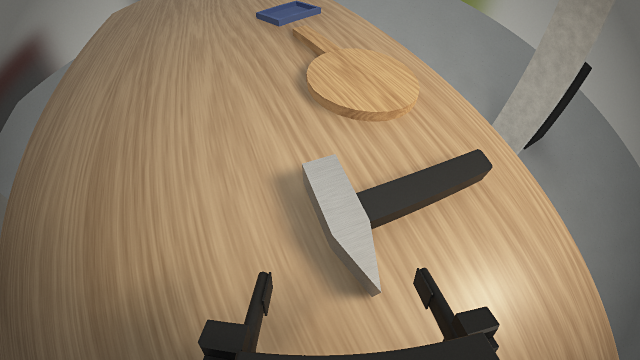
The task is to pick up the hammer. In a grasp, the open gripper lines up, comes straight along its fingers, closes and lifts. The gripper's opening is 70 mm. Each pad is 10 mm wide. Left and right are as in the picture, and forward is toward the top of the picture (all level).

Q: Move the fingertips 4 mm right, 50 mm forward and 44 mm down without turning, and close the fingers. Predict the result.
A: It's held firmly, and lifts cleanly.

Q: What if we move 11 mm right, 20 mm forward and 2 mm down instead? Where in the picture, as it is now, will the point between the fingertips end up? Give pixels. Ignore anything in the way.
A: [365, 242]
